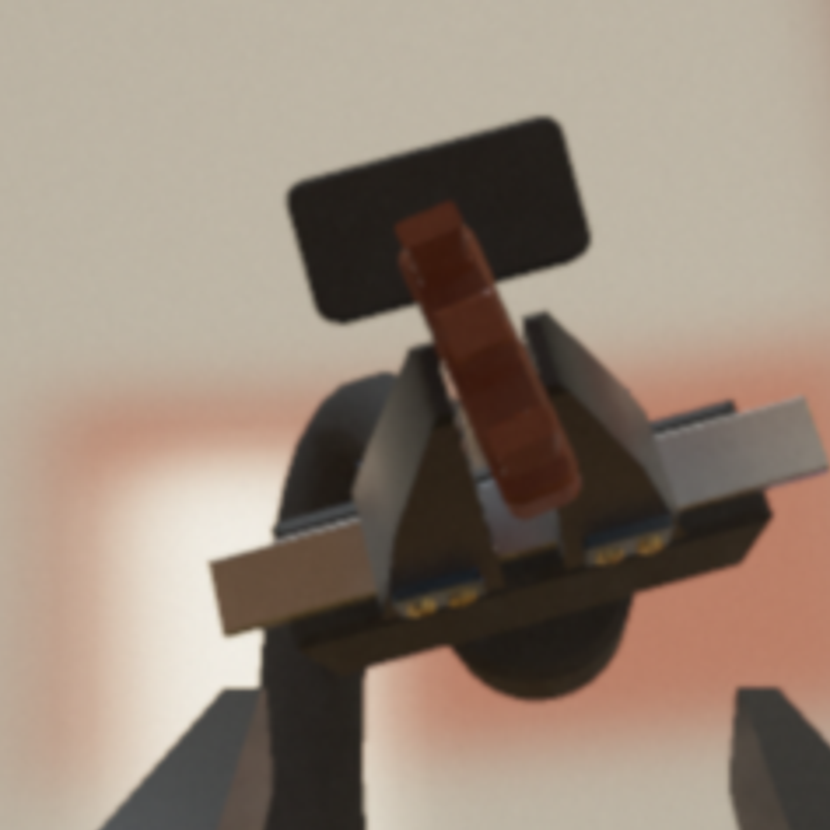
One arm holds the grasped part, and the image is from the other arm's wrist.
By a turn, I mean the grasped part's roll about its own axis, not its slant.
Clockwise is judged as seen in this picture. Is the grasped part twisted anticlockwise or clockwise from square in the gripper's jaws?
Anticlockwise
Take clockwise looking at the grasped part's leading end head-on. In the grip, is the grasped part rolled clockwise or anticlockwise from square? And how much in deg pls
8° anticlockwise
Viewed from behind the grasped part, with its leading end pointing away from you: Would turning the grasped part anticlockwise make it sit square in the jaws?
Yes
